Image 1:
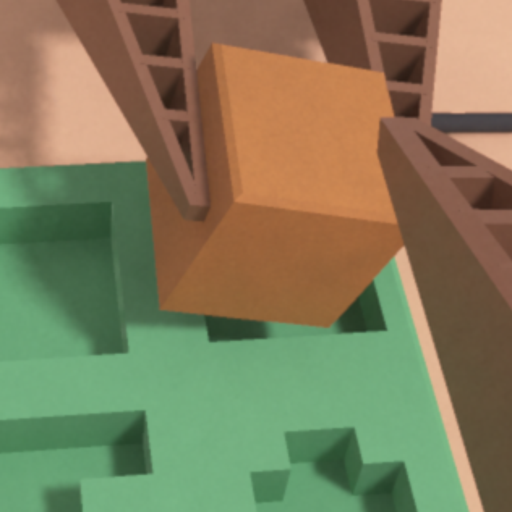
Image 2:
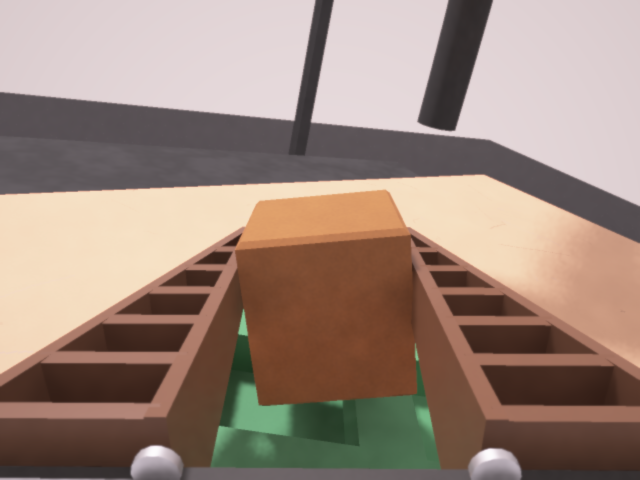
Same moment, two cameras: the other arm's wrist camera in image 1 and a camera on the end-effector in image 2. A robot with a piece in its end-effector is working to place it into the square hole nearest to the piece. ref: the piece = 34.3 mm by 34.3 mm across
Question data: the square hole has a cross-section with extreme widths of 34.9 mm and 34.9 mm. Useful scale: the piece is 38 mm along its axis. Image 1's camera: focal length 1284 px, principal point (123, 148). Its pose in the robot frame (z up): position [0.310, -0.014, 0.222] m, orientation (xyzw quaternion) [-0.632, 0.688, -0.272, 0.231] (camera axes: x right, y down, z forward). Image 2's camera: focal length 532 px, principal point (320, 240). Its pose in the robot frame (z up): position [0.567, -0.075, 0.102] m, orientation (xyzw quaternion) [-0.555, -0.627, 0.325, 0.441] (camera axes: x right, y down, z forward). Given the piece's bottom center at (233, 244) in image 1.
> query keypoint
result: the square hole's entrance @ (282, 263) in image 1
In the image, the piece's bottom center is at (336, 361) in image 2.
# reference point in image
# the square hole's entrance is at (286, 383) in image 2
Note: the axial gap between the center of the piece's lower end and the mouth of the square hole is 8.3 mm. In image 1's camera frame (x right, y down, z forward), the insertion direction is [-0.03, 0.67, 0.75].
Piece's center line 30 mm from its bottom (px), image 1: (296, 156)
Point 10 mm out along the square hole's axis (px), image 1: (288, 233)
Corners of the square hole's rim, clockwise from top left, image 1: (185, 201), (349, 192), (387, 330), (208, 342)
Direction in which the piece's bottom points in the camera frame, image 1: [-0.31, 0.58, 0.75]
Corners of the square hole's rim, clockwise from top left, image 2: (227, 332), (350, 352), (359, 446), (202, 423)
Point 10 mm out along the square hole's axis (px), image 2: (293, 350)
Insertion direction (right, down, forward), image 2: [-0.19, 0.90, 0.40]
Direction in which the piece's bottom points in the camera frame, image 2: [0.09, 0.94, 0.32]
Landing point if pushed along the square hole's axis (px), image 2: (329, 387)
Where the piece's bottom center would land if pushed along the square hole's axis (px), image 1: (229, 270)
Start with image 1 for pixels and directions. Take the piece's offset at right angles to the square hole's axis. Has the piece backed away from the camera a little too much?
No
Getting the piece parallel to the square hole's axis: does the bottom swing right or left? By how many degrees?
Right, 17°
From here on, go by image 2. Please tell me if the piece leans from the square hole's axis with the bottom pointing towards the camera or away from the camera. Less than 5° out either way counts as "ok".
ok
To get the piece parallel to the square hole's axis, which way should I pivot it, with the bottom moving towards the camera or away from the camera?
Away
